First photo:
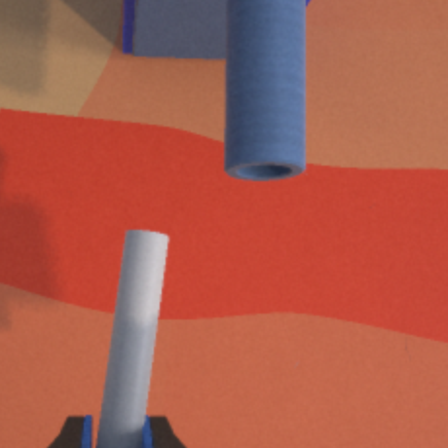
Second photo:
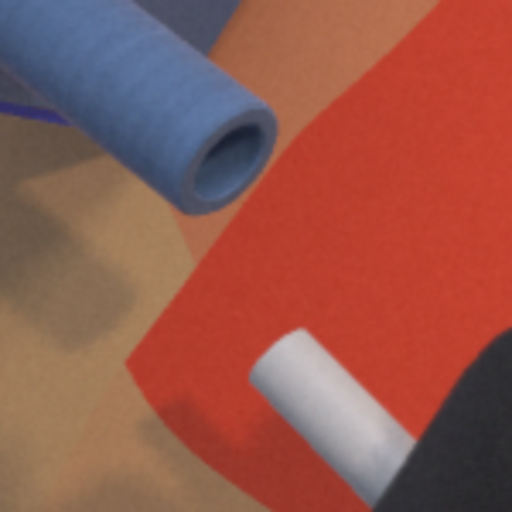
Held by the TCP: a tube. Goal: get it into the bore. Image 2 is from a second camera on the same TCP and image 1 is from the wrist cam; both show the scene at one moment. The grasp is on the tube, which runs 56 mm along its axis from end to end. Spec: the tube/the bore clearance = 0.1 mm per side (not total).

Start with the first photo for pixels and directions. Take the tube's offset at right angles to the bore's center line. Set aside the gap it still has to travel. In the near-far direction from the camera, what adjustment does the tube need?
Move it nearer the camera.

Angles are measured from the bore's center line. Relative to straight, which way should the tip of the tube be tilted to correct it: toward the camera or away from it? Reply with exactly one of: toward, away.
toward

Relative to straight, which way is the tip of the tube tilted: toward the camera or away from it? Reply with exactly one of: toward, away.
away

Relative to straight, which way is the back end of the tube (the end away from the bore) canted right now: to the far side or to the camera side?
Camera side

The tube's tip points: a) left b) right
b

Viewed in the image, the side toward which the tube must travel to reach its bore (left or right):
Right

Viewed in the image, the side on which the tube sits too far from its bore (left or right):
Left

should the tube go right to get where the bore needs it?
yes
